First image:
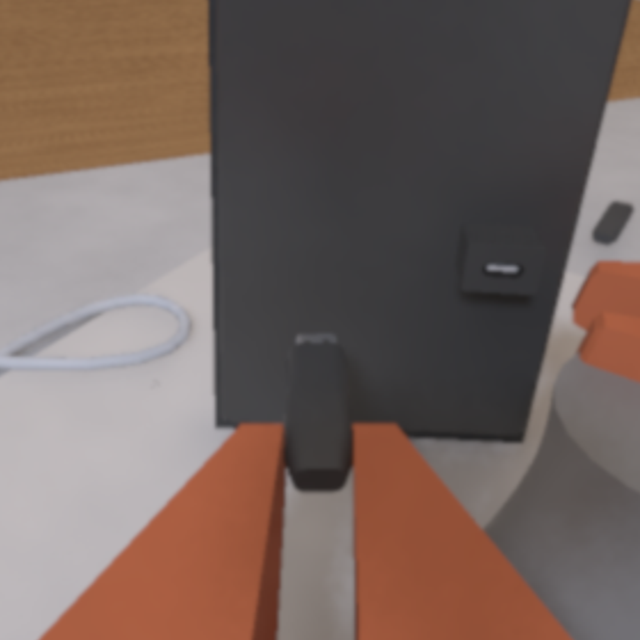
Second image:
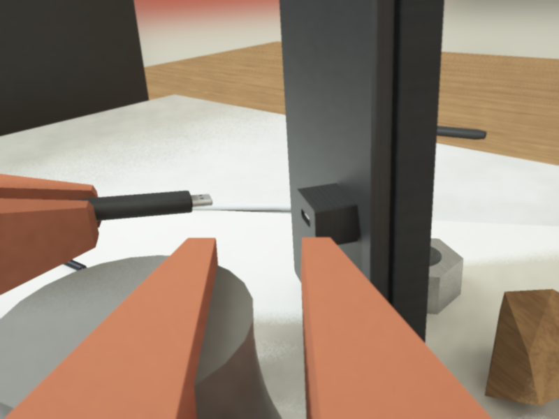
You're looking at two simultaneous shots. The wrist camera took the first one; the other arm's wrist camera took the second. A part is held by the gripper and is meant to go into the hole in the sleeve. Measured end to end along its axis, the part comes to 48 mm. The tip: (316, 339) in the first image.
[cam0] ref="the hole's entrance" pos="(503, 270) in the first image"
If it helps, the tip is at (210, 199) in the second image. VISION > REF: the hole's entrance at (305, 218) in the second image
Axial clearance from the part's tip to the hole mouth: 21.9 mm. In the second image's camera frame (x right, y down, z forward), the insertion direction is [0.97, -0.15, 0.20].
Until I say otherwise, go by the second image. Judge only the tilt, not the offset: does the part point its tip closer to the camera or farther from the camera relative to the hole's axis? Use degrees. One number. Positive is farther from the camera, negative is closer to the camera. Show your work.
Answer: If it were straight, the part would be seen about 85° from end-on
It's seen about 82° from end-on
Its tail end leans 85 - 82 = 3° closer to the camera, so its tip points farther from the camera
=> +3
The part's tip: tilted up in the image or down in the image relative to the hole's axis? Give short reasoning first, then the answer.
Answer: Tip at (210, 199)
30 mm back along its center line: (121, 207)
If it were straight, that would be at (122, 213)
The difference has a component of 5.9 px up in the image
At about 3.0 px/mm, that's 5.9 / 3.0 = 2.0 mm
Its tail end leans asin(2.0 / 30) = 4° that way, so its tip points down in the image
=> down
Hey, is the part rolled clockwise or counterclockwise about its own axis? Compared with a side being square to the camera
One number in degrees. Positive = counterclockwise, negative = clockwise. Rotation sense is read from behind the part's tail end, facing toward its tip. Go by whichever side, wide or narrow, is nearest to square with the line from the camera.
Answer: -18
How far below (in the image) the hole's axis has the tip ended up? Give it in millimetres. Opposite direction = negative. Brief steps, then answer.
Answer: Tip at (210, 199), hole at (305, 218)
Gap along the axis ≈ 21.9 mm
Pushed straight in, it lands at (272, 190)
Its miss has a component of 32.1 px up in the image
Scale that way ≈ 3.15 px/mm
Offset = 32.1 / 3.15 = 10.2 mm
=> -10.2
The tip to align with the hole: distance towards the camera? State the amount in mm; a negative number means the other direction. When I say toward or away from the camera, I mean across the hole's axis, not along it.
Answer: +40.7
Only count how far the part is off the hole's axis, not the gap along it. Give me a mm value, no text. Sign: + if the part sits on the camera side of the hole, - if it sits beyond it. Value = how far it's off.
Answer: -40.7
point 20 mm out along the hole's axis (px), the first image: (519, 314)
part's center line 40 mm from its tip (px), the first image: (318, 450)
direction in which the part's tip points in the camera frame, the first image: [-0.04, -0.48, 0.87]
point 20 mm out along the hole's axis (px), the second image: (235, 229)
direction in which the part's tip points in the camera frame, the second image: [0.96, -0.08, 0.25]
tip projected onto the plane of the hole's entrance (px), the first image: (317, 288)
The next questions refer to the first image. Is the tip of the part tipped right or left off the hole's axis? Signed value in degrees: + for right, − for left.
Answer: -3
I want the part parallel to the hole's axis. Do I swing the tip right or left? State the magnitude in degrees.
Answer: right, 3°
